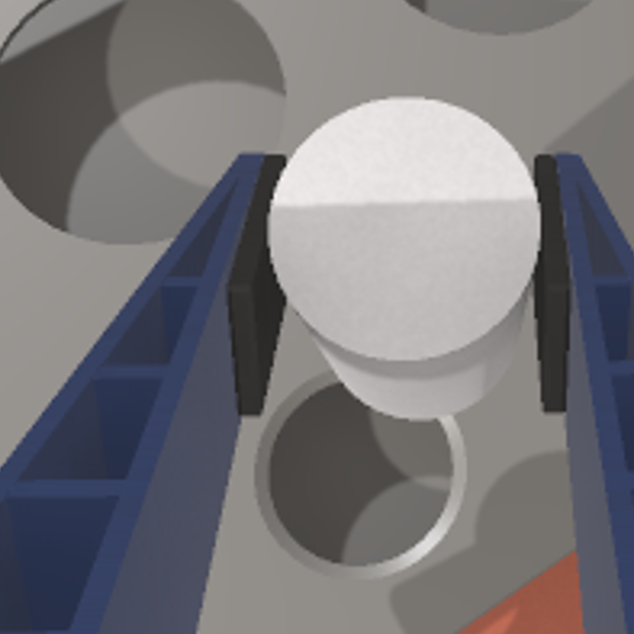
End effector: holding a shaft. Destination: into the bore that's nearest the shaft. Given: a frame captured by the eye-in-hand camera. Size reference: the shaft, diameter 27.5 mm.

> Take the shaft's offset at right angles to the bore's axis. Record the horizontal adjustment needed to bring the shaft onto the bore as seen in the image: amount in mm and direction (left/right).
8 mm left
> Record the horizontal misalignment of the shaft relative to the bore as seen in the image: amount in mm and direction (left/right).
8 mm right
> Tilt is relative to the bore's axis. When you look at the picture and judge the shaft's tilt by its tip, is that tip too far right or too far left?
The tip is too far right.
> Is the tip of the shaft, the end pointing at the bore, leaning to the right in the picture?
Yes
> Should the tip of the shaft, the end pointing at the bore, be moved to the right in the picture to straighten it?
No
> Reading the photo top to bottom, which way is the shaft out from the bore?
Toward the top
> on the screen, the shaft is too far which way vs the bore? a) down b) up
b
